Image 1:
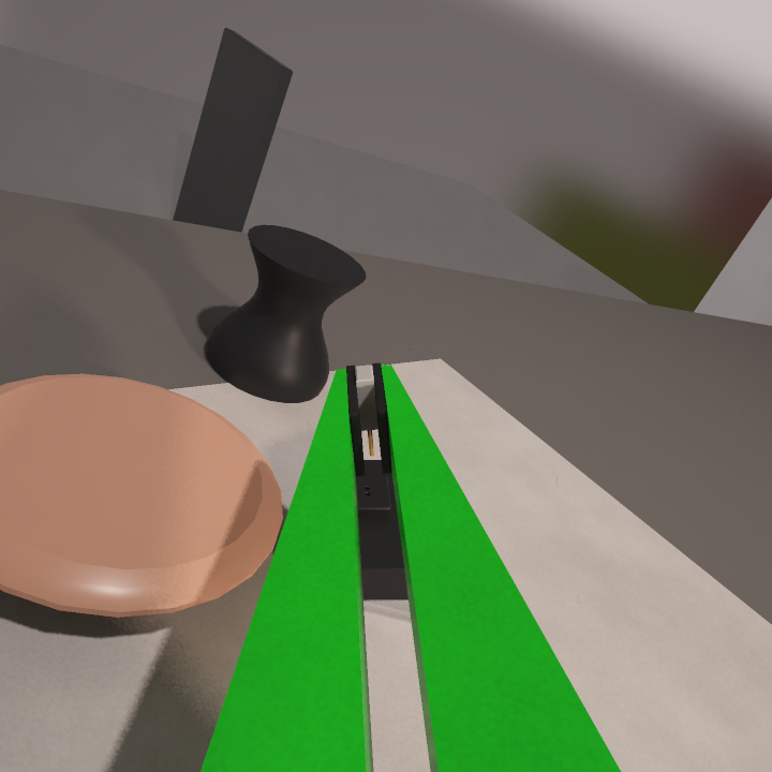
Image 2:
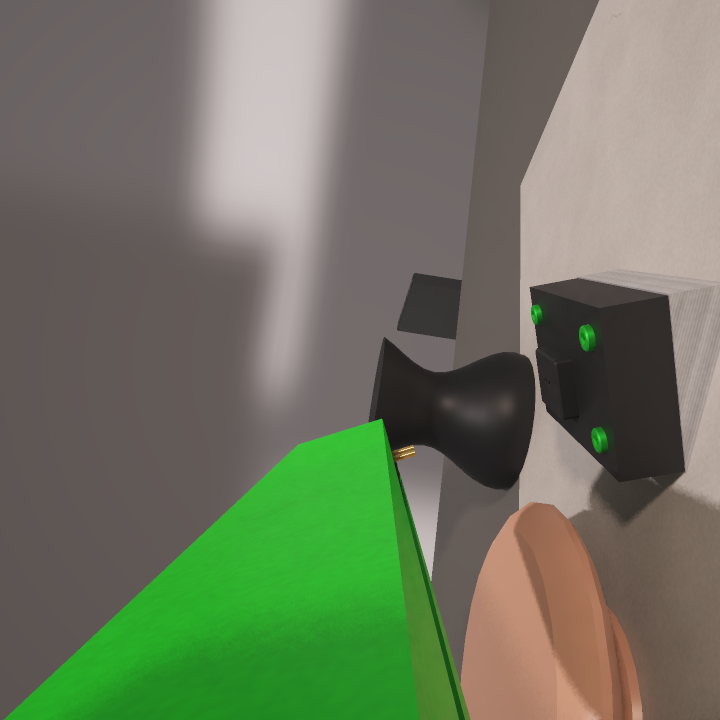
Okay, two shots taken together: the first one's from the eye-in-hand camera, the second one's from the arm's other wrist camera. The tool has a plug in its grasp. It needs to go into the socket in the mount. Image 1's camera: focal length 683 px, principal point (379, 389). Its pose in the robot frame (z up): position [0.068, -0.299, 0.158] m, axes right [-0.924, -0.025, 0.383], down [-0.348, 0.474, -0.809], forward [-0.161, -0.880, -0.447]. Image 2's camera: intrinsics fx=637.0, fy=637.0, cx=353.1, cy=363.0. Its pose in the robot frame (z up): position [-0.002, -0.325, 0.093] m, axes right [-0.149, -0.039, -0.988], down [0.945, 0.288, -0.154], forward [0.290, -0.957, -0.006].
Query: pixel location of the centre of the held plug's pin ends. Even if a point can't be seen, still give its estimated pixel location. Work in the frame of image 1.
(371, 451)
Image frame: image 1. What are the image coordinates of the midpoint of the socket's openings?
(367, 490)
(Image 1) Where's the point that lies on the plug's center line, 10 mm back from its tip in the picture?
(368, 413)
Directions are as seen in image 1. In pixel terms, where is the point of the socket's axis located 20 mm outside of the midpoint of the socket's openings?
(371, 428)
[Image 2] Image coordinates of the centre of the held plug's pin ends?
(414, 450)
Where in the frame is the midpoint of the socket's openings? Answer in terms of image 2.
(547, 383)
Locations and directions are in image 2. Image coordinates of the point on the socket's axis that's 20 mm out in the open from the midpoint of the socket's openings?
(446, 400)
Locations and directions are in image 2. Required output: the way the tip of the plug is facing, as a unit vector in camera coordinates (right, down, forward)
[0.95, -0.30, -0.06]
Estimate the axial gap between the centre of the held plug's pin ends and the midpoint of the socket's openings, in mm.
28.3
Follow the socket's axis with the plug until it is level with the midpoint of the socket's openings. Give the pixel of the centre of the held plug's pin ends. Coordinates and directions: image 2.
(584, 420)
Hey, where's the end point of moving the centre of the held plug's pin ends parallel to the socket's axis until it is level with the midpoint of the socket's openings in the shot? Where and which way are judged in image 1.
(366, 548)
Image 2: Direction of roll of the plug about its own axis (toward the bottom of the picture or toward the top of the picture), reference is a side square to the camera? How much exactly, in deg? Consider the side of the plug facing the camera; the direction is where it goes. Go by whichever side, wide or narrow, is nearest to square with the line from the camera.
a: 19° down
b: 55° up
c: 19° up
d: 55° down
a
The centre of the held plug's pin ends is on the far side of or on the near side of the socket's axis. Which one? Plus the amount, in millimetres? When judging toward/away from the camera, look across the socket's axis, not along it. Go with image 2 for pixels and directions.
20.2 mm to the near side
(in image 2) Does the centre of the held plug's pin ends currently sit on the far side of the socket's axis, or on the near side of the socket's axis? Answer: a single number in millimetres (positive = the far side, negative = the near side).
-20.2
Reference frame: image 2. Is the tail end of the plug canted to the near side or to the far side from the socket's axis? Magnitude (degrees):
1° to the far side
